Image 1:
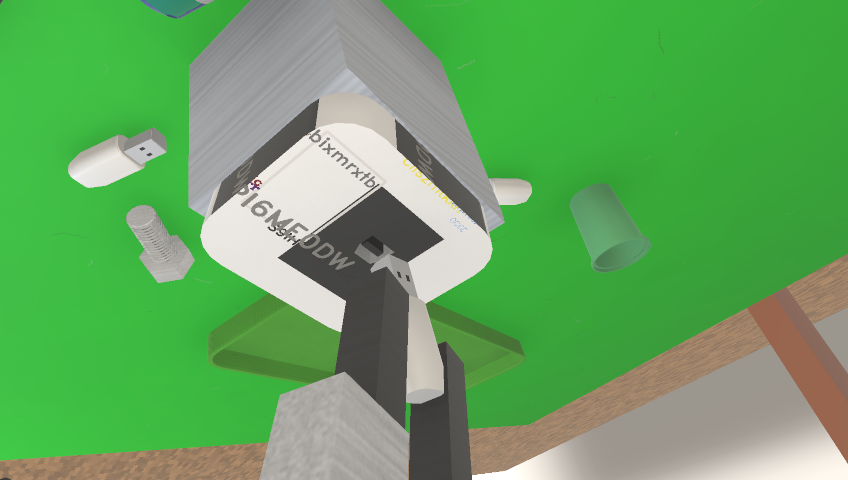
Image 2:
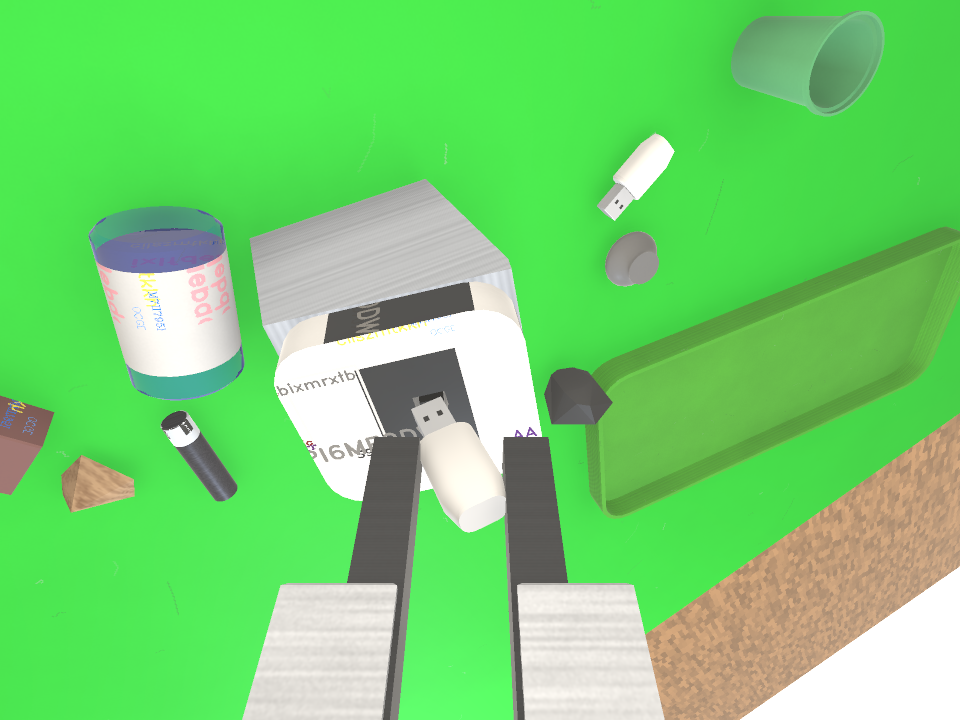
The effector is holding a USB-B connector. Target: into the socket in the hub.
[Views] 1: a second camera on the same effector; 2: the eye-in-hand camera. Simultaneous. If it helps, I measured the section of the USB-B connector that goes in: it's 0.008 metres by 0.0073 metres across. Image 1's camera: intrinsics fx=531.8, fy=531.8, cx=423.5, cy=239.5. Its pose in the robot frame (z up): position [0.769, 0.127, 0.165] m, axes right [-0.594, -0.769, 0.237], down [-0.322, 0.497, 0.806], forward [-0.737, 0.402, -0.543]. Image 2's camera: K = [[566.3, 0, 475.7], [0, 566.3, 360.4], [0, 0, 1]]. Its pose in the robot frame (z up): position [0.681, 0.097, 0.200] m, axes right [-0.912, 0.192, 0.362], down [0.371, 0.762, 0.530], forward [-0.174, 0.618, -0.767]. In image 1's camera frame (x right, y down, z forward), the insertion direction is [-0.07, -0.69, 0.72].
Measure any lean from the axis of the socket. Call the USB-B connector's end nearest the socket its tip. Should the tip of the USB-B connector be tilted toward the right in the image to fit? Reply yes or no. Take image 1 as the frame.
yes
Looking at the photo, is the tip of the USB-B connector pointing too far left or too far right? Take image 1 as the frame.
It's pointing too far left.
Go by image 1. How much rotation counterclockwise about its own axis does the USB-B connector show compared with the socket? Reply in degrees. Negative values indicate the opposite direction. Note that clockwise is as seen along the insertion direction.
0
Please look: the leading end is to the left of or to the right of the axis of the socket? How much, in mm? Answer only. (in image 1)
right, 3.9 mm
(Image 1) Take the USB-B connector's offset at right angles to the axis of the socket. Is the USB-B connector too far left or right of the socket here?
right
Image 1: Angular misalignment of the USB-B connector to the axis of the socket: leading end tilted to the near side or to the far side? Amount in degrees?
near side, 12°
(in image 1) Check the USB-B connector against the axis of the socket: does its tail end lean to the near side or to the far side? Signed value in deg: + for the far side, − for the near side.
12
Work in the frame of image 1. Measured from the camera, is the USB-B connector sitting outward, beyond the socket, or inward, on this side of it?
Inward
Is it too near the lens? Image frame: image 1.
Yes
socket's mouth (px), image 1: (372, 251)
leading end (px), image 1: (387, 264)
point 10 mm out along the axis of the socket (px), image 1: (372, 278)
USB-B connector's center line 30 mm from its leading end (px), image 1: (416, 374)
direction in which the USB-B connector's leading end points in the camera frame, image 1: [-0.25, -0.81, 0.53]
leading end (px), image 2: (429, 412)
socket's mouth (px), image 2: (432, 405)
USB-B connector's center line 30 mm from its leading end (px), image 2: (474, 496)
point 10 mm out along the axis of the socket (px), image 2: (434, 431)
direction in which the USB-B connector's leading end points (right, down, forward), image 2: [-0.38, -0.52, 0.76]
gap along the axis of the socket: 8.3 mm
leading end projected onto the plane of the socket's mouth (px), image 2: (427, 391)
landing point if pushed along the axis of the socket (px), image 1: (387, 242)
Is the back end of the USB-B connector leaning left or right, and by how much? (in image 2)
Right, 16°
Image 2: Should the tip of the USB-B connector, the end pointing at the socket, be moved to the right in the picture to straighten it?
Yes
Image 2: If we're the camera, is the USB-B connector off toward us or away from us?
toward us
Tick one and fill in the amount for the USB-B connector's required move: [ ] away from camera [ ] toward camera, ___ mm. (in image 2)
Away from camera, 5.1 mm
